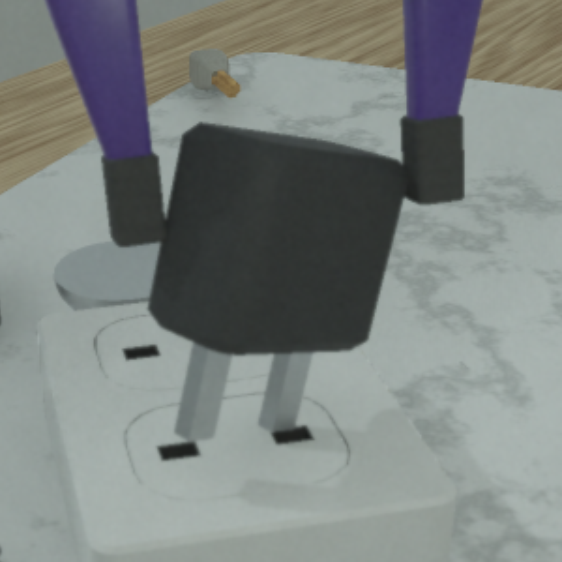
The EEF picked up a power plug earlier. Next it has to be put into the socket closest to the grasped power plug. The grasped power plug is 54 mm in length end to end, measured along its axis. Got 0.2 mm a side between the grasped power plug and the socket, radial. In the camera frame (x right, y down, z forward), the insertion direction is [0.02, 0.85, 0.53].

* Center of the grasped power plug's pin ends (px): (235, 433)
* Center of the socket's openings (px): (235, 442)
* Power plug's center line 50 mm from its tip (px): (297, 163)
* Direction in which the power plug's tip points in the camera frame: [-0.20, 0.94, 0.27]
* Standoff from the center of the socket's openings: 4.8 mm
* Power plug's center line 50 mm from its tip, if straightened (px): (236, 177)
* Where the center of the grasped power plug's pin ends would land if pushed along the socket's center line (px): (235, 454)
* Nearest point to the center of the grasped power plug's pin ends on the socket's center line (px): (235, 421)
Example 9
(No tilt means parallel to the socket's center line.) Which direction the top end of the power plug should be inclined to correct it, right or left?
It should be inclined to the left.
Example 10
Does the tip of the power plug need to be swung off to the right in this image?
Yes.
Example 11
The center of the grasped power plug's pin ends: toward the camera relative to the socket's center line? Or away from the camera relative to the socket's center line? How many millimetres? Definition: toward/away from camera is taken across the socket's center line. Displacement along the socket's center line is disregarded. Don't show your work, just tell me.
Toward, 4.0 mm
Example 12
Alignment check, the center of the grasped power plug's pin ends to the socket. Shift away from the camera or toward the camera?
Away
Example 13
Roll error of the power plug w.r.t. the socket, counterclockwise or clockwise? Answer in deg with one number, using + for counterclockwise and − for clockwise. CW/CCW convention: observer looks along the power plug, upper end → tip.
+29
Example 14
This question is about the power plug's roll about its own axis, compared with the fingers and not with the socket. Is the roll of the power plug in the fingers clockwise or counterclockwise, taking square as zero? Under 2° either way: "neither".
Counterclockwise
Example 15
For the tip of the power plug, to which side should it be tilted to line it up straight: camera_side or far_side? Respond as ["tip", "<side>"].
["tip", "far_side"]
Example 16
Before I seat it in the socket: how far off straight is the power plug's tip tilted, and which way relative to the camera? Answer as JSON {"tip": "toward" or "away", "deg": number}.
{"tip": "toward", "deg": 16}
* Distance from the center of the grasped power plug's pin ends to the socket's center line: 4.0 mm
